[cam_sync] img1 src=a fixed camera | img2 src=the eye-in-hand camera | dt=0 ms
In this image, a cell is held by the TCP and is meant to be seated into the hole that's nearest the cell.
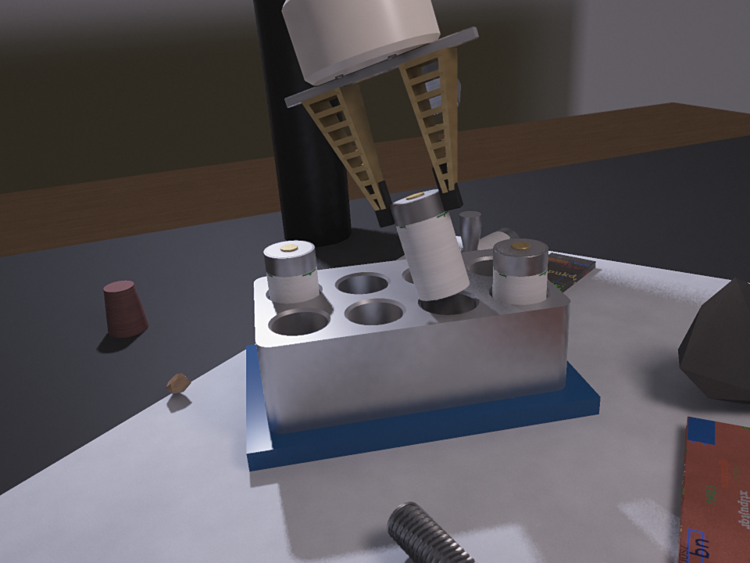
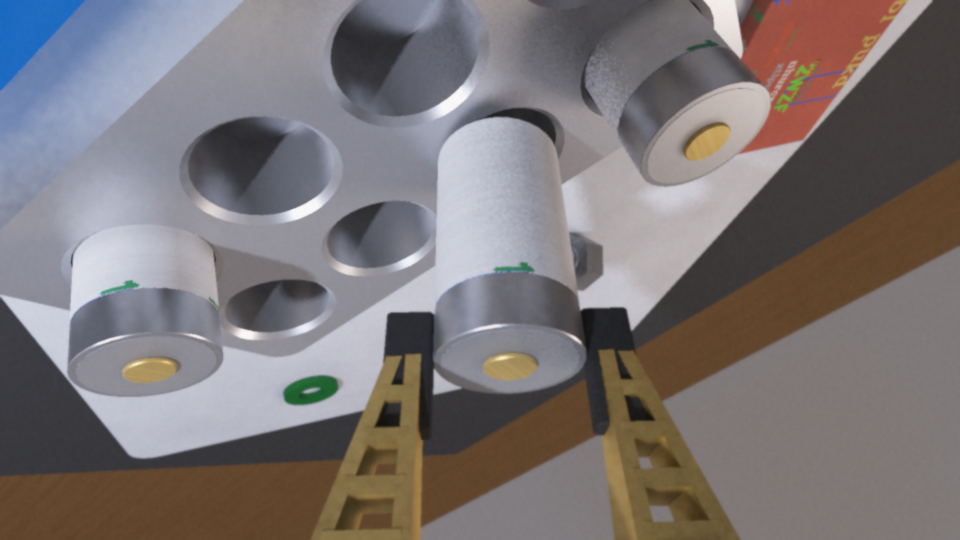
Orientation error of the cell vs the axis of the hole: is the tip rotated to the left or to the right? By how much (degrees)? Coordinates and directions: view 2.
15° right

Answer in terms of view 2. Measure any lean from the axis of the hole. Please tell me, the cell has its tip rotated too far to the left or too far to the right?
Too far to the right.

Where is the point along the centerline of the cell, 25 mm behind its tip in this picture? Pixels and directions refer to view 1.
[432, 253]

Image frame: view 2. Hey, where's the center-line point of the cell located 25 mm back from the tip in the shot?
[501, 233]

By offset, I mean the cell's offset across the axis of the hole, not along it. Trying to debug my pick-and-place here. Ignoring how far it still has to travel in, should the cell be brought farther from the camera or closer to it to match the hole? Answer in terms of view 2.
Farther

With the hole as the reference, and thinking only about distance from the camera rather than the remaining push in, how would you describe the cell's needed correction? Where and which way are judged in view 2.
Further from the camera

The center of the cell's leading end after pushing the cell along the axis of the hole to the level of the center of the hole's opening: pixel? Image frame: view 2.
[491, 151]

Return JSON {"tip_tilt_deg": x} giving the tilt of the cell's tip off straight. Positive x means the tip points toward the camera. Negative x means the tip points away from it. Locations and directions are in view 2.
{"tip_tilt_deg": -9}

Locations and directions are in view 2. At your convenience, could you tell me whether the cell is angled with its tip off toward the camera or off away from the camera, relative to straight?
Away

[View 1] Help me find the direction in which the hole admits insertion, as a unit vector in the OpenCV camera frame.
[0.06, 0.92, 0.39]

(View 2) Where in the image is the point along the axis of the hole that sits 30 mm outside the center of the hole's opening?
[542, 240]

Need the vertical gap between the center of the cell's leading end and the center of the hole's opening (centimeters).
0.48

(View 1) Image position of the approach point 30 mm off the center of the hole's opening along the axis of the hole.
[447, 256]

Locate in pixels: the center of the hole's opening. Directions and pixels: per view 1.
[448, 301]

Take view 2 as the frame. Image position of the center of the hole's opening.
[503, 159]

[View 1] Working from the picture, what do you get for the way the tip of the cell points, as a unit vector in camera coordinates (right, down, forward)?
[0.31, 0.93, 0.21]

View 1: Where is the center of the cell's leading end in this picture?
[444, 290]

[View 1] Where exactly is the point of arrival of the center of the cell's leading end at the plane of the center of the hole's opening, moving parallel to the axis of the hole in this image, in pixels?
[444, 298]

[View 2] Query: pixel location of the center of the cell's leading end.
[497, 163]
